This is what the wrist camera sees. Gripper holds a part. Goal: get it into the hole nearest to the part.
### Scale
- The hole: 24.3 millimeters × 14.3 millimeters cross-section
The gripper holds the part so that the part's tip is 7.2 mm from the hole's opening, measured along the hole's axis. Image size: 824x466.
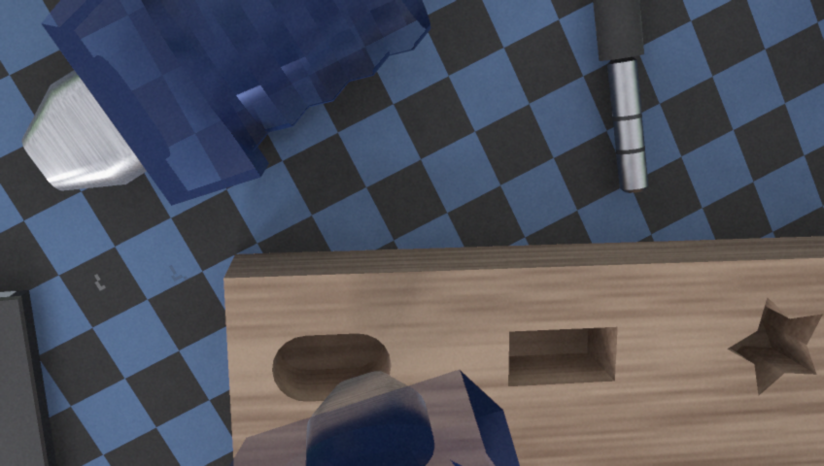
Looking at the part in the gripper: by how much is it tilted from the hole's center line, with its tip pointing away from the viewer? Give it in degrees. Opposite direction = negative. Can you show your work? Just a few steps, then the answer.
If it were straight, the part would be seen about 23° from end-on
It's seen about 33° from end-on
Its back end leans 33 - 23 = 10° away from the viewer, so its tip points toward the viewer
=> -10
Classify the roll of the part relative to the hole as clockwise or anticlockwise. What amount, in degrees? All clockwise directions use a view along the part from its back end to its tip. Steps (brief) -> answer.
Across its tip, its midline runs from (334, 399) to (392, 380)
Matched to the hole, that would run from (332, 391) to (393, 388)
So it's rolled about 17° anticlockwise
=> anticlockwise, 17°
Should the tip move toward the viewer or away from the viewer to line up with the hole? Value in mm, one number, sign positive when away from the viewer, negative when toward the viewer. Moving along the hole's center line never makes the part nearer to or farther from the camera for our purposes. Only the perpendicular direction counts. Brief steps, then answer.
Tip at (363, 390), hole at (332, 367)
Gap along the axis ≈ 7.2 mm
Pushed straight in, it lands at (361, 376)
Its miss has a component of 11.9 px away from the viewer
Scale that way ≈ 4.57 px/mm
Offset = 11.9 / 4.57 = 2.6 mm
=> -2.6
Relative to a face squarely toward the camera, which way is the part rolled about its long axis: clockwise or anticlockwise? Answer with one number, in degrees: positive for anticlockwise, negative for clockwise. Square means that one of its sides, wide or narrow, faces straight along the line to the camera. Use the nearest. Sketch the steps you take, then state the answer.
Across its tip, its midline runs from (334, 399) to (392, 380)
Square to the camera, that would run from (333, 394) to (393, 386)
So it's rolled about 12° anticlockwise
=> 12
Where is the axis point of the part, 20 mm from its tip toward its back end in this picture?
(370, 453)
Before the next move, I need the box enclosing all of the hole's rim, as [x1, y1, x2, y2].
[272, 333, 390, 401]
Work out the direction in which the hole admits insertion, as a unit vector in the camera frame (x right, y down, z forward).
[-0.12, -0.20, 0.97]
